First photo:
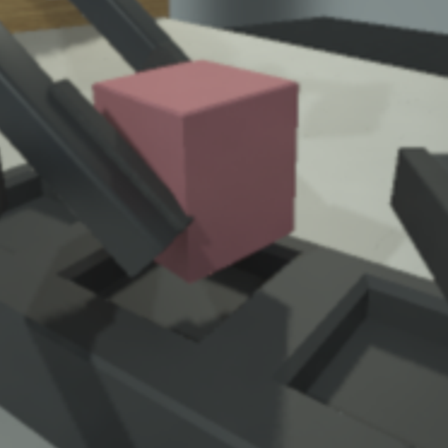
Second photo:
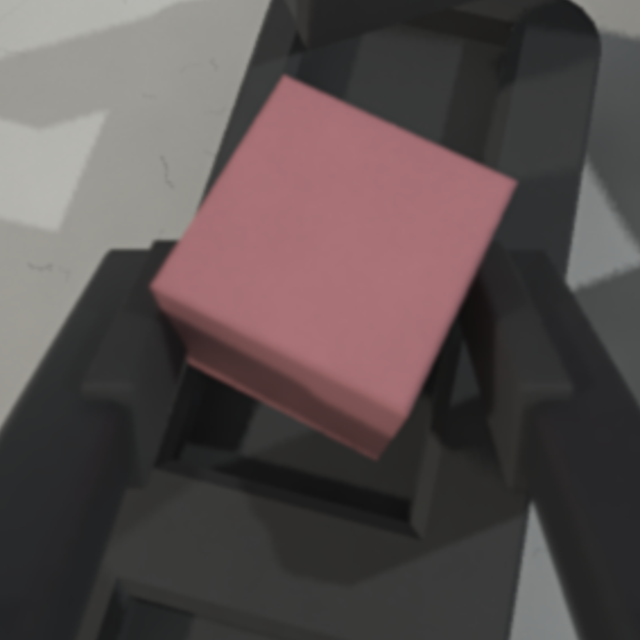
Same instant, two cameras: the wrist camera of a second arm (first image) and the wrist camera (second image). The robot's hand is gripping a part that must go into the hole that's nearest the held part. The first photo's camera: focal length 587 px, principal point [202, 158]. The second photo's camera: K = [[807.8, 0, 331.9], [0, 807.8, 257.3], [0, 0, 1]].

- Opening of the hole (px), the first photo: [182, 262]
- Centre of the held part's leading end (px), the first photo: [199, 231]
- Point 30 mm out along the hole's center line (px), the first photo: [177, 138]
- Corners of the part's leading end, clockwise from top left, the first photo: [109, 230], [206, 192], [290, 233], [190, 284]
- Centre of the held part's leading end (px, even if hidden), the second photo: [329, 322]
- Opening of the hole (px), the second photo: [321, 370]
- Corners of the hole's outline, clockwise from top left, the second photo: [241, 237], [460, 290], [412, 522], [170, 458]
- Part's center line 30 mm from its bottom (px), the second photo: [339, 242]
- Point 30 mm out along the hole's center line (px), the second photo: [323, 310]
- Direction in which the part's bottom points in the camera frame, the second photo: [-0.04, 0.36, 0.93]
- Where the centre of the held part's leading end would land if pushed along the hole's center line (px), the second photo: [328, 340]
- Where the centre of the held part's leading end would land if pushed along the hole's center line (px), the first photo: [200, 269]
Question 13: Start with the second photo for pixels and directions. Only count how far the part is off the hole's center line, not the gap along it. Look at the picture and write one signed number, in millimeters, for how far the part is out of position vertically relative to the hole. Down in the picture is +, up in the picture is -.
-4.9 mm
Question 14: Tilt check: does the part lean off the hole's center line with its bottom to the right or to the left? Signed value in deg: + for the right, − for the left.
-1.2
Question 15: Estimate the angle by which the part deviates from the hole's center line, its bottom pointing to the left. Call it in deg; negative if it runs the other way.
+1.2
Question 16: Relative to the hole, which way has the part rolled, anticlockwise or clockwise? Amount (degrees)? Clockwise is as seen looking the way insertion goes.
Clockwise, 12.6°
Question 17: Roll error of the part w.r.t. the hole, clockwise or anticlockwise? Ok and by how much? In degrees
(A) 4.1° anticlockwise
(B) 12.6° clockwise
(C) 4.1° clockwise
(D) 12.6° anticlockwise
B
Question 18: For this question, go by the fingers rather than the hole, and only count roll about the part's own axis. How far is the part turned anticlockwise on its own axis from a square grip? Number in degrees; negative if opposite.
-26.8
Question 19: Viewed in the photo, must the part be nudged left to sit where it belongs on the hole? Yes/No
Yes
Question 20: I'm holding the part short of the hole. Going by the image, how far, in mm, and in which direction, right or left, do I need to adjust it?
1.0 mm, left
